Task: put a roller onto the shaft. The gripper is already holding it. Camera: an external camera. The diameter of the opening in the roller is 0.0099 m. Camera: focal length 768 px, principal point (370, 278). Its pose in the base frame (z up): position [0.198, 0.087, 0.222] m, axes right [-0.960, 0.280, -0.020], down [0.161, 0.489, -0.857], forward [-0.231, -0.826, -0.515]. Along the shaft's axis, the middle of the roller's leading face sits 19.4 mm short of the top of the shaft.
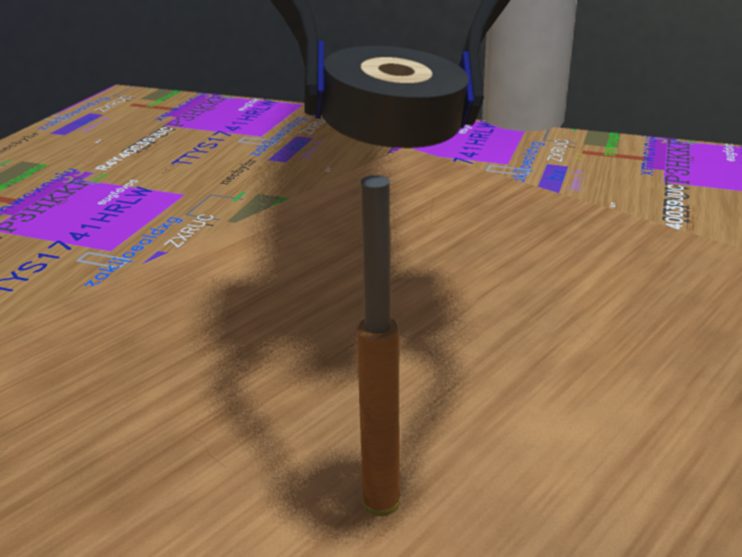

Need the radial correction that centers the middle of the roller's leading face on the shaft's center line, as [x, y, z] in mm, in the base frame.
[3.6, -3.8, 0.0]
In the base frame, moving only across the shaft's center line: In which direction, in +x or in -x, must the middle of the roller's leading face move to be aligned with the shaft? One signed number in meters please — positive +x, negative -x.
0.0036
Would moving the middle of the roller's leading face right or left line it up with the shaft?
left
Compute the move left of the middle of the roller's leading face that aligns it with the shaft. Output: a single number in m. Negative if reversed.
0.0045
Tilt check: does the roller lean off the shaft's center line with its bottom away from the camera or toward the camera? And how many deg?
away, 3°
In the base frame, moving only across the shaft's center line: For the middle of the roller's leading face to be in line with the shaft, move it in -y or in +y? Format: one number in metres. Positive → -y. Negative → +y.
0.0038
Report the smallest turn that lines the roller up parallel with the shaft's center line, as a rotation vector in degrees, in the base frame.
[5, 6, 0]
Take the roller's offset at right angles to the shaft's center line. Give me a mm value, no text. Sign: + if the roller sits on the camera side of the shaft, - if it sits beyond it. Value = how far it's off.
2.6
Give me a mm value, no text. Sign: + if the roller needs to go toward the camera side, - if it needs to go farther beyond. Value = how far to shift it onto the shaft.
-2.6
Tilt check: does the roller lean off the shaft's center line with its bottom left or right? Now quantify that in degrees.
left, 7°
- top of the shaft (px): (375, 181)
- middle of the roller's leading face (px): (390, 119)
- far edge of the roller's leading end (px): (390, 94)
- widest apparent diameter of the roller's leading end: 139 px
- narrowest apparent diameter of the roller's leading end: 54 px
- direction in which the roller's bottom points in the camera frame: [-0.10, 0.82, 0.56]
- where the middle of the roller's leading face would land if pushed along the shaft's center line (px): (391, 184)
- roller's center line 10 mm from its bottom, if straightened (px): (390, 83)
